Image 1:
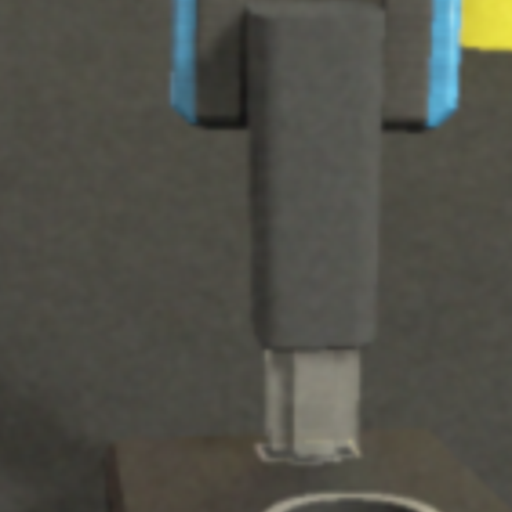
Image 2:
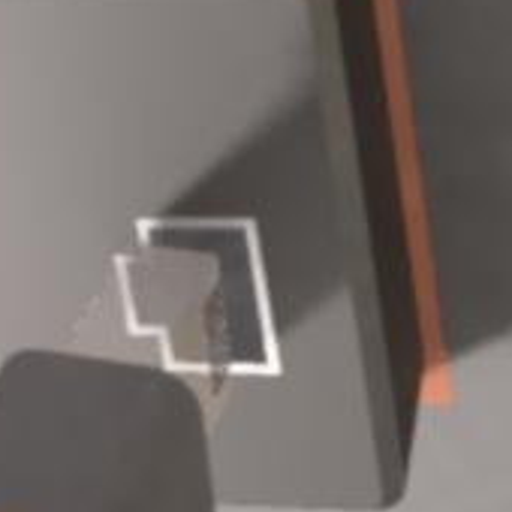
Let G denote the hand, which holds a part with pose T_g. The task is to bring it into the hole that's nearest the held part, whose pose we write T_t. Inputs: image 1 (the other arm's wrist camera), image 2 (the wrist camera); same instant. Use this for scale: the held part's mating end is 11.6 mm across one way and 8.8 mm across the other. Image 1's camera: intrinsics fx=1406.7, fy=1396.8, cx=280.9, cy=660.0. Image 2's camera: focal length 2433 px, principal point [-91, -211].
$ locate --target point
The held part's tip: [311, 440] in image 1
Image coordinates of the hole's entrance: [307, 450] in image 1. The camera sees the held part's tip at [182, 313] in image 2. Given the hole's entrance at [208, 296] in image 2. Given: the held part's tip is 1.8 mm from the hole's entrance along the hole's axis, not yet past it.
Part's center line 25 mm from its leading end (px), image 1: [312, 257]
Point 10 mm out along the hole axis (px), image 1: [308, 378]
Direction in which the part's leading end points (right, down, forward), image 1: [0.01, 0.86, 0.52]
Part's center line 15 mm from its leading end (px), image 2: [111, 444]
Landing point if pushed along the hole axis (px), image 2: [187, 298]
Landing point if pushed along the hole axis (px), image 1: [311, 453]

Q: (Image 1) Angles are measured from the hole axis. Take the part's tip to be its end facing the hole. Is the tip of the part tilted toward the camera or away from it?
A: away

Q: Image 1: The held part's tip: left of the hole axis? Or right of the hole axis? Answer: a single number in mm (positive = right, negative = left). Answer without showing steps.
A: 0.5

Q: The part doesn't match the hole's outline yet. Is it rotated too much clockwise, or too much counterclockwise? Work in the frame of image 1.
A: It's rotated too much clockwise.

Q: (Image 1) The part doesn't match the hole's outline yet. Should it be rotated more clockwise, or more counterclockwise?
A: It should be rotated more counterclockwise.

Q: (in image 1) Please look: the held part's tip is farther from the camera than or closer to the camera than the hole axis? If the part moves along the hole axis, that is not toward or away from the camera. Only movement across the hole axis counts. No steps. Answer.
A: Closer
